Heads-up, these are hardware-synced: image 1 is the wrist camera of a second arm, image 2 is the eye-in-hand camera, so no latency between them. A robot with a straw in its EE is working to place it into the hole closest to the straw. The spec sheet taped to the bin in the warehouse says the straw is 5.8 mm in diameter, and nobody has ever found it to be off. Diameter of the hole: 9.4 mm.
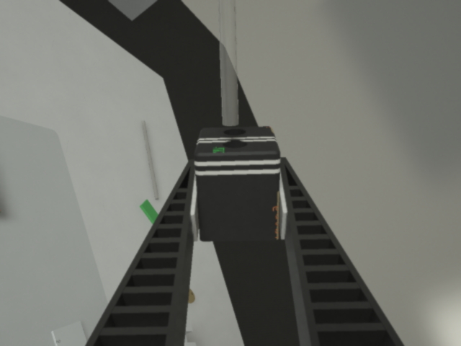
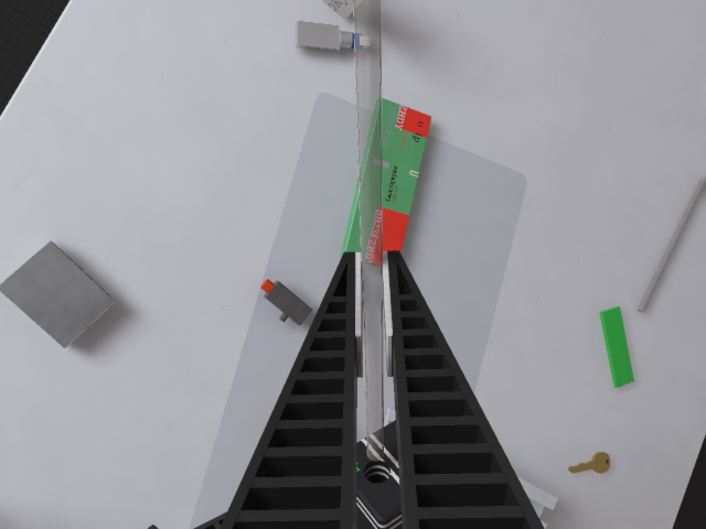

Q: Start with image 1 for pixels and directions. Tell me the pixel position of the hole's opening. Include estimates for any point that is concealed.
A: (235, 144)
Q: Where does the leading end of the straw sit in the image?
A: (230, 124)
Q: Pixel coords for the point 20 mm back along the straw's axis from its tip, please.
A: (228, 68)
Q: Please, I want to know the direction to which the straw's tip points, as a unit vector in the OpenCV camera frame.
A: [0.03, 0.93, 0.37]
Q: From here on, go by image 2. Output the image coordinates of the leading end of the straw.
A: (375, 454)
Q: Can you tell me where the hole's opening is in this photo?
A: (377, 471)
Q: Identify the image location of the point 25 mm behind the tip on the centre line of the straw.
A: (374, 403)
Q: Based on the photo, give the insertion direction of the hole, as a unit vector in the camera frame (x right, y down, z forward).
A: [0.04, 0.81, 0.58]
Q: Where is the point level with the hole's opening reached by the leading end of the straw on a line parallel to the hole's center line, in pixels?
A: (375, 467)
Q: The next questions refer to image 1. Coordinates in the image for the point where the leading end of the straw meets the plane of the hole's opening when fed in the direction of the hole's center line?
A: (231, 143)
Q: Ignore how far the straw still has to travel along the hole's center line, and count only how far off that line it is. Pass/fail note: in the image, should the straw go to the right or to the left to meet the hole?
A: To the right
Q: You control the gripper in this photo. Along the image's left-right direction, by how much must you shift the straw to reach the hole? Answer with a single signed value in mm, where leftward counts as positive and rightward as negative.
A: -1 mm
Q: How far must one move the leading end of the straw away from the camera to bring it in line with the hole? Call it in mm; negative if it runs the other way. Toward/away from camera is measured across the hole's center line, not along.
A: -1
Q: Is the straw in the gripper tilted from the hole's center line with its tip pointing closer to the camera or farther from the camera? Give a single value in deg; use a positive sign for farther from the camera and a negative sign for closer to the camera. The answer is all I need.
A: -0.4
